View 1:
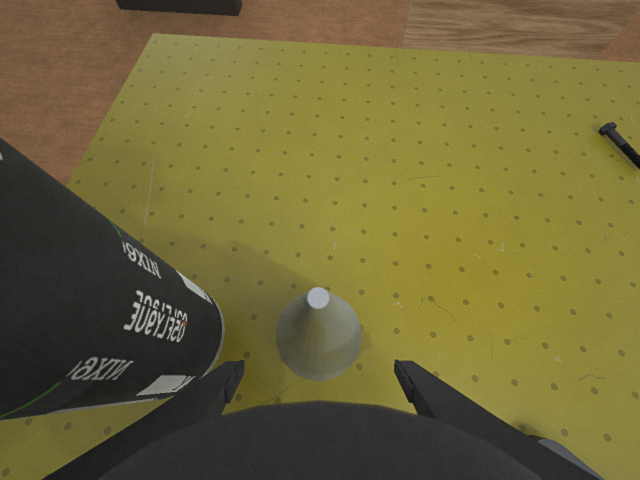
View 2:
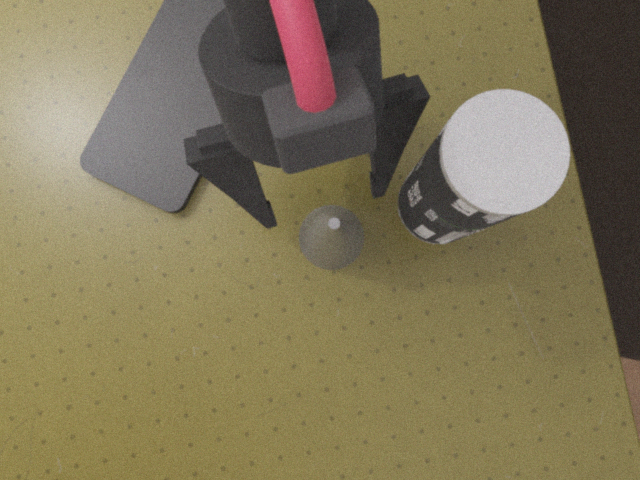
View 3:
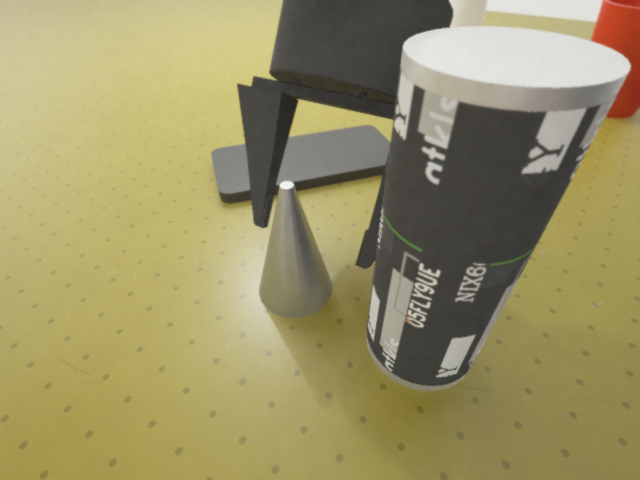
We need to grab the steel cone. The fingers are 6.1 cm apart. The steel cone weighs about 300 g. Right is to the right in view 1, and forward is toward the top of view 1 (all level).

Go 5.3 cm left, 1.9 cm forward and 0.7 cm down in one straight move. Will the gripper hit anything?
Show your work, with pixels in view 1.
Path of the gripper's tip: (319, 365) to (203, 321)
Height above the table: 2.1 cm to 1.4 cm
After 1.0 cm, a finger hits the can at (166, 374).
Answer: Yes.
